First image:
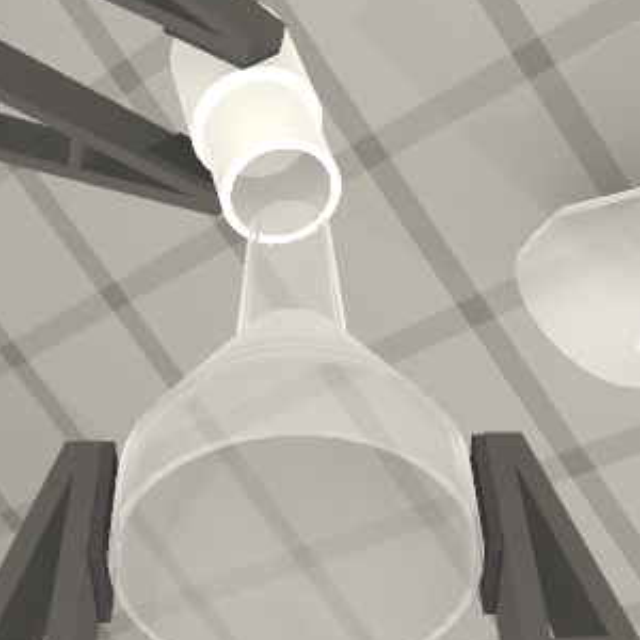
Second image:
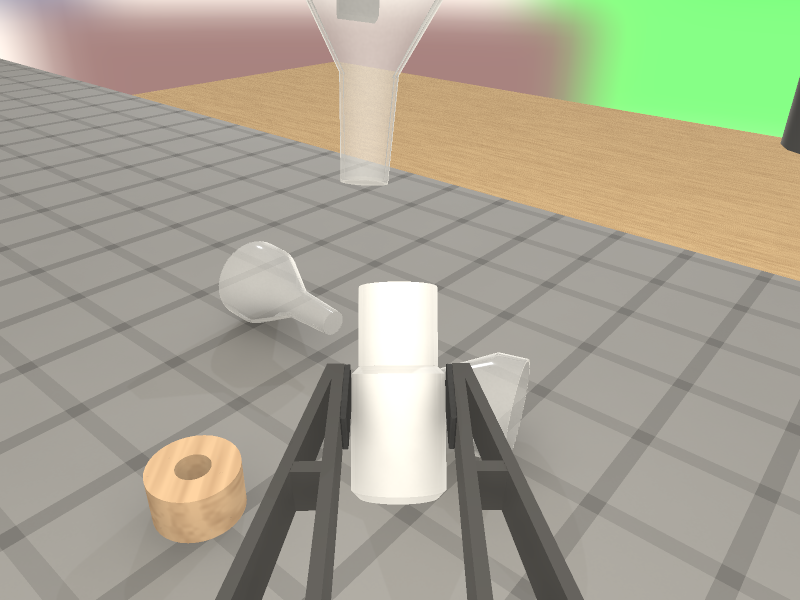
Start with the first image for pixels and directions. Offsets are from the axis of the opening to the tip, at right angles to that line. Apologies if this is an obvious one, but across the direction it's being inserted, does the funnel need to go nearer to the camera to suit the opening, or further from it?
further

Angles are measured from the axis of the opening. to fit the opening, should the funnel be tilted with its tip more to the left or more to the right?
left

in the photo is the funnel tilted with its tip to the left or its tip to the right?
right

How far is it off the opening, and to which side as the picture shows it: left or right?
0.9 mm to the left

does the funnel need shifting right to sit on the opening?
yes
